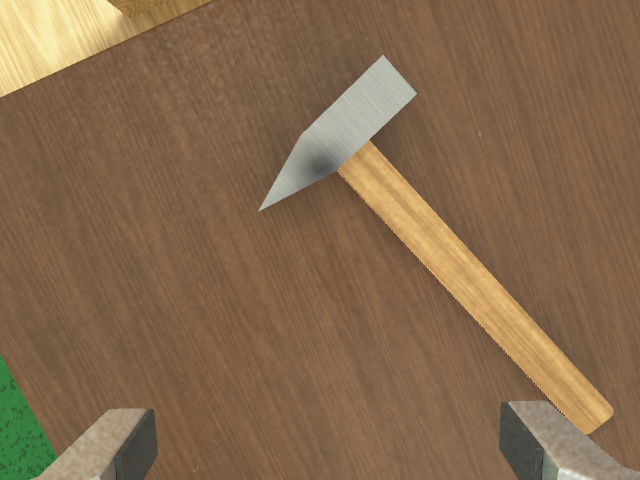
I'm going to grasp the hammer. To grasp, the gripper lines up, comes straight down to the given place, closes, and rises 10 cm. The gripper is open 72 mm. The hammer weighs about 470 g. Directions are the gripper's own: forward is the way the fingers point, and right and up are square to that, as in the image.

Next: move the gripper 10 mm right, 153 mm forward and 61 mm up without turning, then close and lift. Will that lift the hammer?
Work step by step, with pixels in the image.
Open fingertips: [272, 155] and [408, 151]
Their height above the table: 22 mm
Way in: clear.
The fingers overlap it by 4 mm from their tips.
Width at the pads: 41 mm
Once gripped, the pads press on it about 10° from head-on.
Weight: about 470 g
Center of mass: [358, 153], 20 mm horizontally from the middle of where it's gripped
The pads can hold that.
Answer: Yes

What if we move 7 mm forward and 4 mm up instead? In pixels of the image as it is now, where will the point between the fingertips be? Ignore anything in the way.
[326, 392]

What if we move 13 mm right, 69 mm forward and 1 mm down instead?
[362, 320]

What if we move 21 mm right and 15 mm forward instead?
[411, 390]

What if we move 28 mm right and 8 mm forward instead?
[450, 405]

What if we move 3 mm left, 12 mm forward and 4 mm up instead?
[315, 381]
